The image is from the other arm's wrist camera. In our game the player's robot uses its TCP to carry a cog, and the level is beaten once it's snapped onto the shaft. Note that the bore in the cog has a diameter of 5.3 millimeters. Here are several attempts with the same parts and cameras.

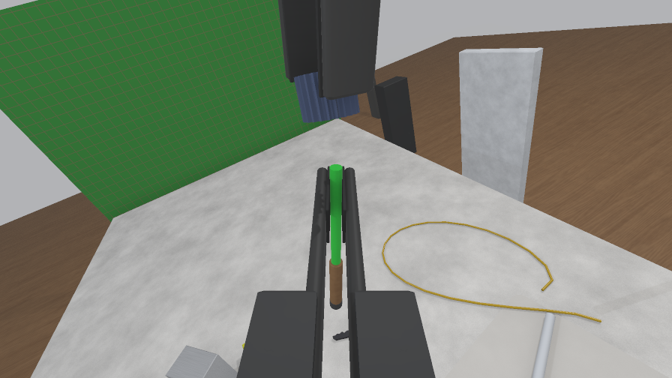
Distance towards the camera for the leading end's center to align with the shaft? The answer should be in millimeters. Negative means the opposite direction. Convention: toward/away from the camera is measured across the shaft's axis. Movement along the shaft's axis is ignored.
-0.1
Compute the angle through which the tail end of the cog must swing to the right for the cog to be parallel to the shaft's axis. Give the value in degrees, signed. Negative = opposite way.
+10
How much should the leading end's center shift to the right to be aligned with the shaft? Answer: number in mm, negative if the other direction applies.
+1.6

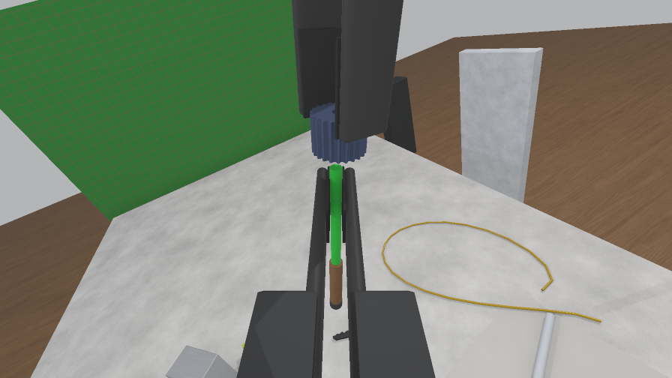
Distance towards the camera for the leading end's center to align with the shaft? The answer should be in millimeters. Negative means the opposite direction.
-1.9
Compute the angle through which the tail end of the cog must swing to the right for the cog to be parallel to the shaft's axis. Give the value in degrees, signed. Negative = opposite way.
0
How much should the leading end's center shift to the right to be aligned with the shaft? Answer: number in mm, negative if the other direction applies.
-1.2

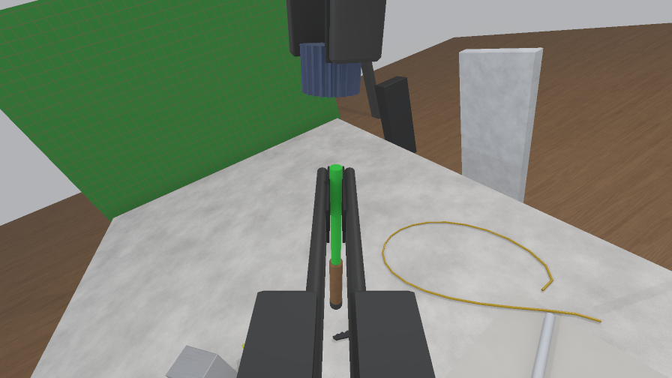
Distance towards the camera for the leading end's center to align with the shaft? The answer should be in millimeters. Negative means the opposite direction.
+4.9
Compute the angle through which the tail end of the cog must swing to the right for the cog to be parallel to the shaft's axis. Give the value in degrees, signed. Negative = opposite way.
-1
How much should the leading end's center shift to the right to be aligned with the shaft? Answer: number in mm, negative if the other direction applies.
+1.7

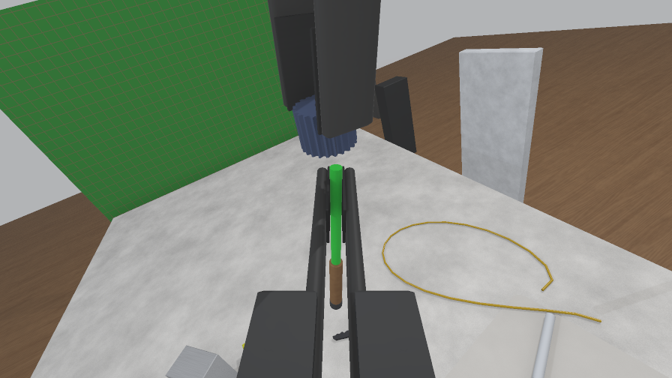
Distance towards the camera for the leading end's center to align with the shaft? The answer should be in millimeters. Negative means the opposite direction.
-3.1
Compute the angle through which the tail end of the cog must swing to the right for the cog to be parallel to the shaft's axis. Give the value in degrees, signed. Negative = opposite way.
+8
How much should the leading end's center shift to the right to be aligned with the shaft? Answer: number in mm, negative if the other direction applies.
+2.5

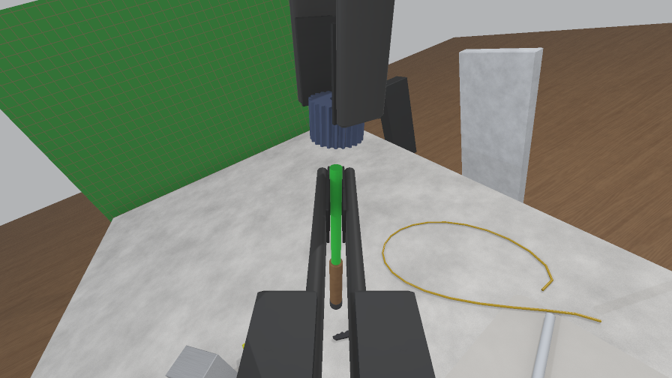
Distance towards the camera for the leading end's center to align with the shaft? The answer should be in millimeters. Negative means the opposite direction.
+2.8
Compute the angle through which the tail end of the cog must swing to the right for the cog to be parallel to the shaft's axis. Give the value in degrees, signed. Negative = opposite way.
-1
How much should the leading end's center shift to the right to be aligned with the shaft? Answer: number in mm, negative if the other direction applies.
-0.3

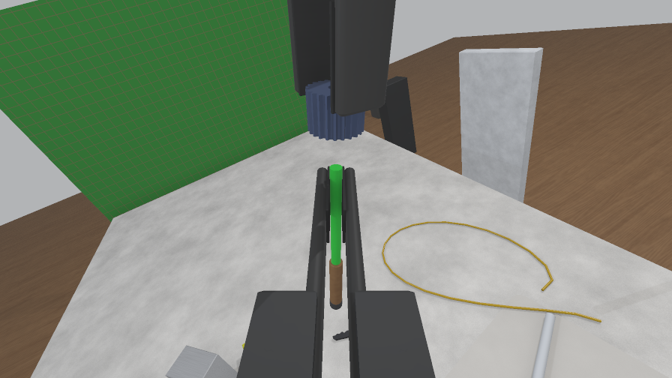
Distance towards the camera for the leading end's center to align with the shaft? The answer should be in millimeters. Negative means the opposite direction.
0.0
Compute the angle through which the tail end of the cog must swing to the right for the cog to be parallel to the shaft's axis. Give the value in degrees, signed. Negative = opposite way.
0
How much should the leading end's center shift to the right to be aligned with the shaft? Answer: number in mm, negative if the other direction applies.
0.0
